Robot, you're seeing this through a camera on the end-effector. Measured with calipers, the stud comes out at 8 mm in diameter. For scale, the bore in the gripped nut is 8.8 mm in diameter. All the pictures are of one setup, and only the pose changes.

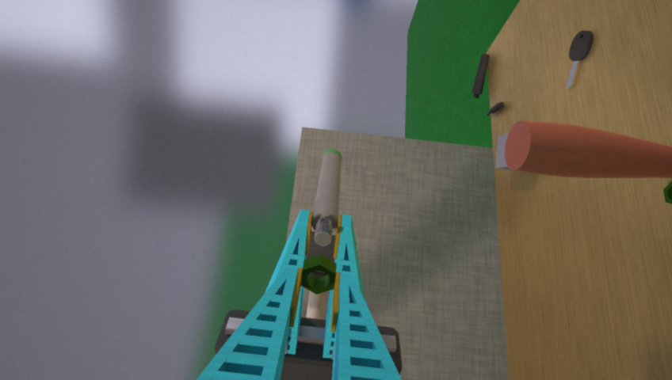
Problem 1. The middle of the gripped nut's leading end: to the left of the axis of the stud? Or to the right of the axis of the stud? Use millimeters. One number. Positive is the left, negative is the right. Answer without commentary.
0
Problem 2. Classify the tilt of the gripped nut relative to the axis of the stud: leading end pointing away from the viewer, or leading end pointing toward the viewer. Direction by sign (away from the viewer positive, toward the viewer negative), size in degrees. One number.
0
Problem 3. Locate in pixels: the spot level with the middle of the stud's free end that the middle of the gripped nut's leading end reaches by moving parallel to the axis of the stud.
[322, 238]
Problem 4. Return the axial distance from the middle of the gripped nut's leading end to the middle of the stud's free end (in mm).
21

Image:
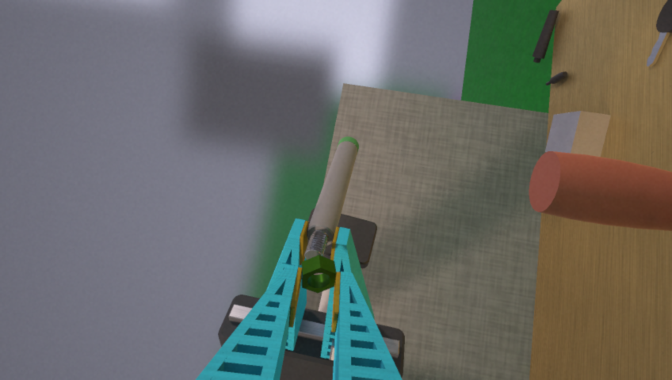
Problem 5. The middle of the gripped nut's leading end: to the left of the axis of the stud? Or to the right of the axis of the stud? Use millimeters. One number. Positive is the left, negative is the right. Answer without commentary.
-3
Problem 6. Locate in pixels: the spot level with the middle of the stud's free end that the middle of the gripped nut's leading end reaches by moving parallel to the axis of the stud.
[320, 255]
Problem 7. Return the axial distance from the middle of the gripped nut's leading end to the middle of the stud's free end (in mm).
6

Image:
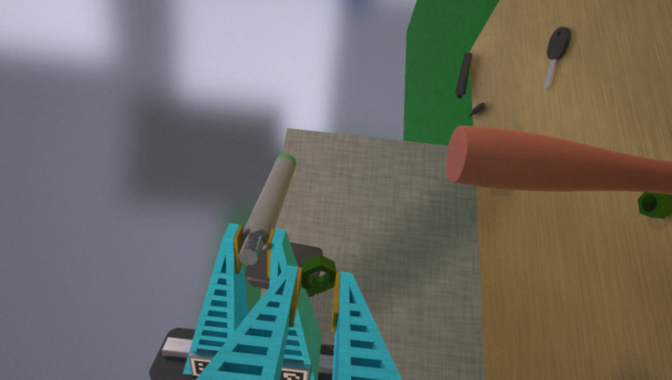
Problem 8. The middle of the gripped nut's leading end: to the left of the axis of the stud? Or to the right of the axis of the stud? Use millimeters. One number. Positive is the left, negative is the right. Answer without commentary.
-28
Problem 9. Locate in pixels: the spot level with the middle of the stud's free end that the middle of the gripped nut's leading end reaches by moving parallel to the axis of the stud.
[317, 266]
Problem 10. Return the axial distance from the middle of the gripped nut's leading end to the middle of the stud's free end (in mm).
1

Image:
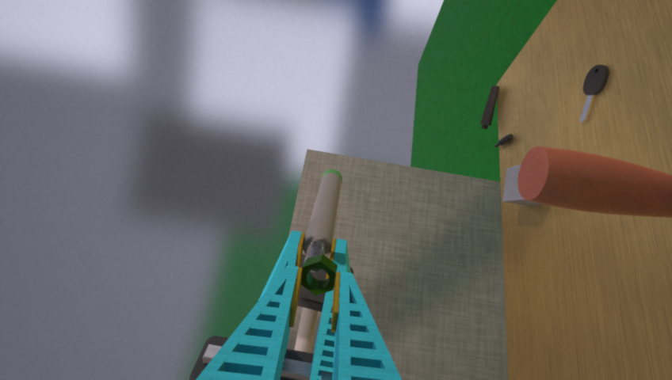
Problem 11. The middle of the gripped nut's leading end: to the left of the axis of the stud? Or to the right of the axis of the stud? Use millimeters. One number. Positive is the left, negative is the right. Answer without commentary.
-3
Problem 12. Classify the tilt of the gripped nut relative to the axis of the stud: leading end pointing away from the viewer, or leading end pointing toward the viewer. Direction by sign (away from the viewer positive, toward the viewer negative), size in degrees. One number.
7
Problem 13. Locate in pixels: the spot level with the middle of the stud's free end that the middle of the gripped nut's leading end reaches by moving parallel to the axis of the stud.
[321, 266]
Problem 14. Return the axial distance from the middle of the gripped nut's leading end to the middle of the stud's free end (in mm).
3

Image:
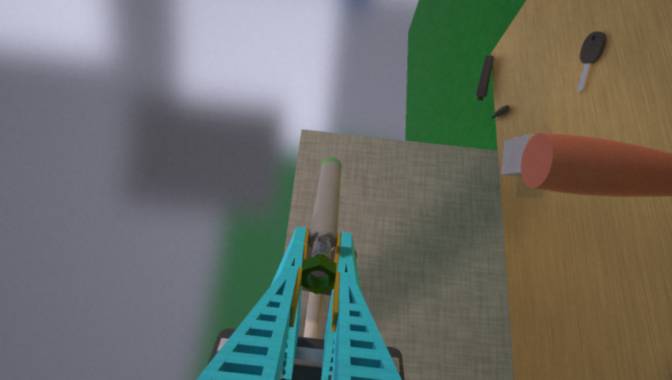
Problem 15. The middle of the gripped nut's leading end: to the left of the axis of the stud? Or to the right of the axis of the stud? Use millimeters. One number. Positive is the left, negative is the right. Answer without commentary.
0
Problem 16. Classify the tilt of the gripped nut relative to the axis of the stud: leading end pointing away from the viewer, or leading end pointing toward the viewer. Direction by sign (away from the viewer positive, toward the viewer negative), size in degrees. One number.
0
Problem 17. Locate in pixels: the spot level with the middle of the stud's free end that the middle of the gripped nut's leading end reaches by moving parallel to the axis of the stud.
[320, 260]
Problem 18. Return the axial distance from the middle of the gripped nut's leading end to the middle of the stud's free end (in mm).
5

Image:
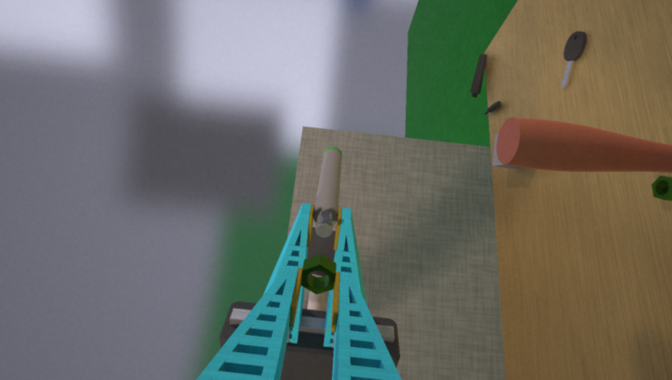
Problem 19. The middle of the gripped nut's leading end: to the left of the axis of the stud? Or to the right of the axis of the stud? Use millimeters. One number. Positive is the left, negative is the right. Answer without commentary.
0
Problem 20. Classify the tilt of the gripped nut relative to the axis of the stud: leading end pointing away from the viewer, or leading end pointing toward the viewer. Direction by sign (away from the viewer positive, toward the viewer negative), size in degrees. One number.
0
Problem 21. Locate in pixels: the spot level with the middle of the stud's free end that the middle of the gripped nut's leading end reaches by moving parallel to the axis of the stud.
[324, 228]
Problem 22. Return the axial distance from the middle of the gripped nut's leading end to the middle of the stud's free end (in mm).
29

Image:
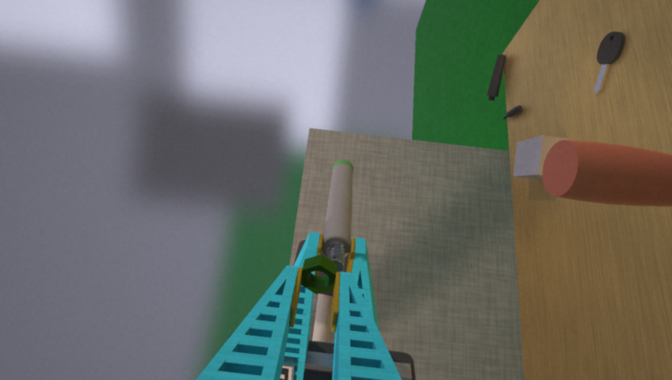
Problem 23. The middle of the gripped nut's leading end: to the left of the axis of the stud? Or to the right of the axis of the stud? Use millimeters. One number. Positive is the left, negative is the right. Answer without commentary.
6
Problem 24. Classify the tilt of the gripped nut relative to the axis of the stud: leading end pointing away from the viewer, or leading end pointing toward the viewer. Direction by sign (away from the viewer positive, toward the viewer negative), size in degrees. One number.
-1
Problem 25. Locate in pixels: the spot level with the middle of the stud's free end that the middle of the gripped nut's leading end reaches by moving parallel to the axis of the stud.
[320, 265]
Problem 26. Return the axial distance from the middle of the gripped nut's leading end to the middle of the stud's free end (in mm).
2

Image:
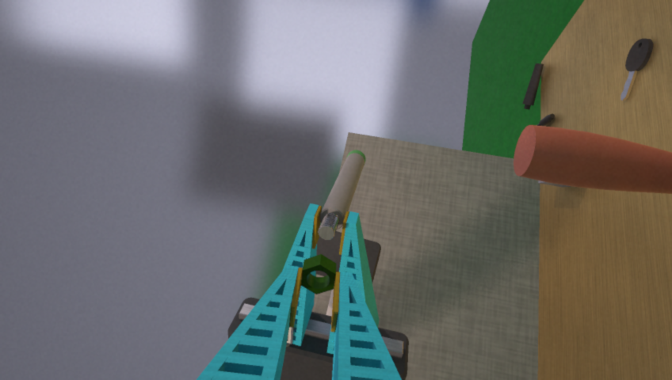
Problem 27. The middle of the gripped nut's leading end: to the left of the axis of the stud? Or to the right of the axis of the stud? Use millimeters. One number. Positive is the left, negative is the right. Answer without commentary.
-3
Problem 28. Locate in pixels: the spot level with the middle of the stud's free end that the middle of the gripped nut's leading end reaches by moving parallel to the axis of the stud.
[332, 234]
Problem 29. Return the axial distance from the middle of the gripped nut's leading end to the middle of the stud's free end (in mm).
26
